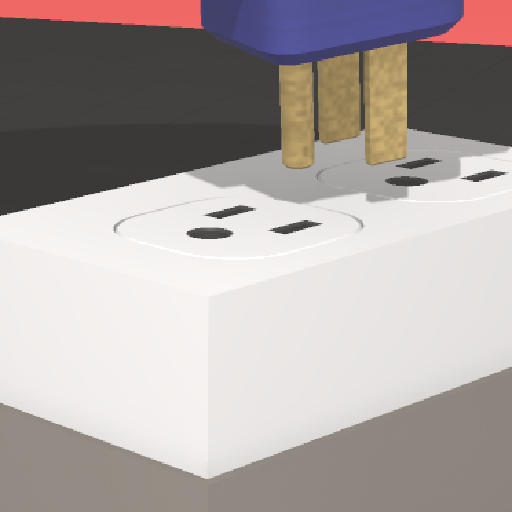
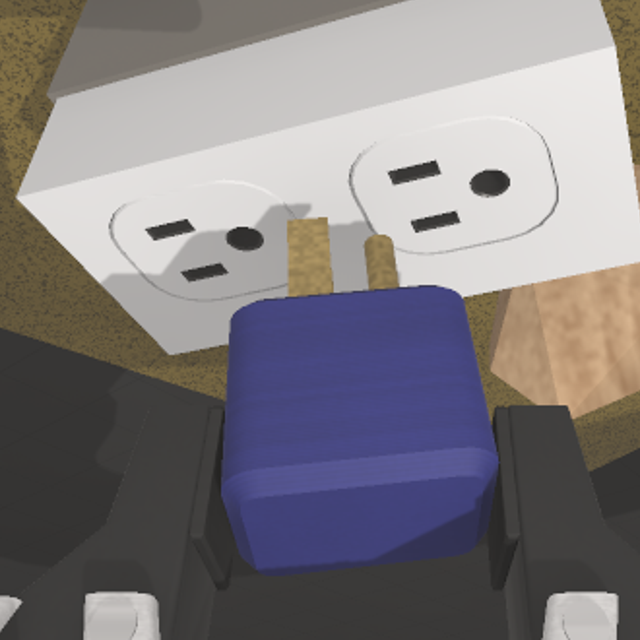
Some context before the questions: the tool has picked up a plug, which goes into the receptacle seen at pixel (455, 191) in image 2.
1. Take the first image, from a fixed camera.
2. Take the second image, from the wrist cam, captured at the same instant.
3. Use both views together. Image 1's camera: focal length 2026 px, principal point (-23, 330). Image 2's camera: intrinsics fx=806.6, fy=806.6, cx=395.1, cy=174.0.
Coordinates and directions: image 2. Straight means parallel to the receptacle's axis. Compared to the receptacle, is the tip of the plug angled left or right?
Left.
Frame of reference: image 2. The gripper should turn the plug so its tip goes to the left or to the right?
So the tip goes to the right.
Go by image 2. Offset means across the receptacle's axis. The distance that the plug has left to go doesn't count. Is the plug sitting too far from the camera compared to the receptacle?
Yes
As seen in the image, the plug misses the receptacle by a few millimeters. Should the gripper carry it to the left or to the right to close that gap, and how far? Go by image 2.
To the right, 18.8 mm
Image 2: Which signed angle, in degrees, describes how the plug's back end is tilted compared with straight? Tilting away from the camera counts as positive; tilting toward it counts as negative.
-4°
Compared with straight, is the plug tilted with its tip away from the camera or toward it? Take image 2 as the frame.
It's tilted with its tip away from the camera.
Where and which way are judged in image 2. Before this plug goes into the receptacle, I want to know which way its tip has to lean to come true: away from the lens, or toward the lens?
Toward the lens
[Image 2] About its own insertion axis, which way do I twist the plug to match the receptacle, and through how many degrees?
Counterclockwise, through 18 degrees.
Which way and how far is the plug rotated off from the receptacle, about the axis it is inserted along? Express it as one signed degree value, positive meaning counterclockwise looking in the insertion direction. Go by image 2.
-18°
